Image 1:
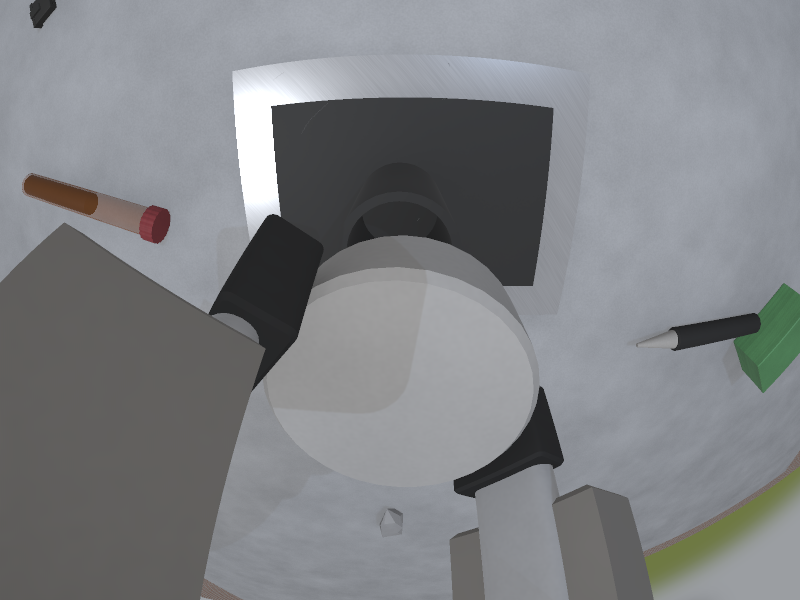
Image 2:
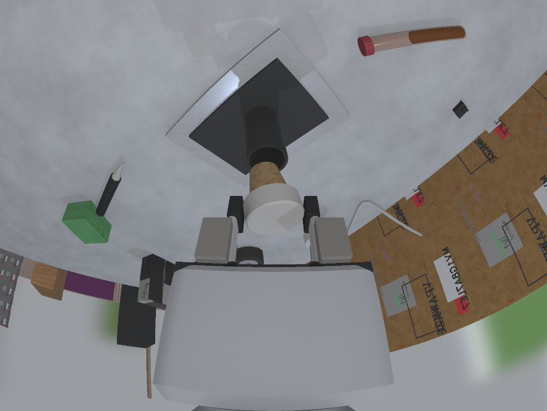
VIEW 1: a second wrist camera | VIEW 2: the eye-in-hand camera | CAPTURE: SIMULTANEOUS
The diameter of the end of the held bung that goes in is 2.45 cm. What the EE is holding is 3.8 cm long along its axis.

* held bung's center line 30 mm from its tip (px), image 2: x=273, y=209
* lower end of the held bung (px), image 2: x=263, y=172
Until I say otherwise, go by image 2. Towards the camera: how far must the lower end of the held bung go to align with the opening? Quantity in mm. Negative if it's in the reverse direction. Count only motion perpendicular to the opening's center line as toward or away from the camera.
-1
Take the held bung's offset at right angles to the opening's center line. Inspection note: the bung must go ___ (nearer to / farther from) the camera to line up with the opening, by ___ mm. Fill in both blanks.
Farther from, 1 mm
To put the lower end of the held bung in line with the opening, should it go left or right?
right
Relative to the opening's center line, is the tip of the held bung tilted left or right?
left
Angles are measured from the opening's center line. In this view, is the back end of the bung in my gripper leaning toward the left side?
No
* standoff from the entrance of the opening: 11 mm
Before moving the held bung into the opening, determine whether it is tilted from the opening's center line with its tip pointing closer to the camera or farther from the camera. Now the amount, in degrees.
closer, 1 degree
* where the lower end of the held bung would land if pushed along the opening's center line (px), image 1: x=408, y=262
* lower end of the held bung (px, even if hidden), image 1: x=409, y=283
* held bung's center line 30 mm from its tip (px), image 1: x=401, y=368
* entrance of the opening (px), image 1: x=399, y=252
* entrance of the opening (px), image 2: x=267, y=160
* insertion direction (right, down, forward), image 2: [-0.12, -0.80, 0.59]
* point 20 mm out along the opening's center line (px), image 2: x=270, y=182
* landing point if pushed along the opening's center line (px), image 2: x=262, y=160
